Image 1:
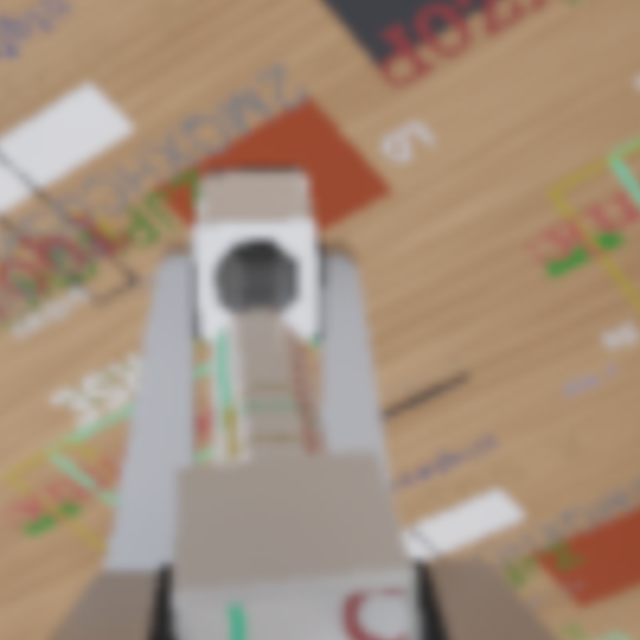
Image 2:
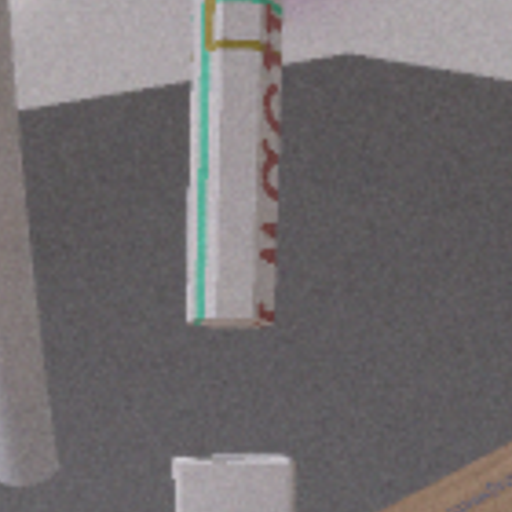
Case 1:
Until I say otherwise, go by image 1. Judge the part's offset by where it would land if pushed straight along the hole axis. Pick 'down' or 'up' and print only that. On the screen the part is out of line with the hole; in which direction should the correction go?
up
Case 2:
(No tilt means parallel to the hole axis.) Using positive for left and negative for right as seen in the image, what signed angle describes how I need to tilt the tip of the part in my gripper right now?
-2°
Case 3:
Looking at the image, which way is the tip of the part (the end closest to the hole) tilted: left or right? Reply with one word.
left
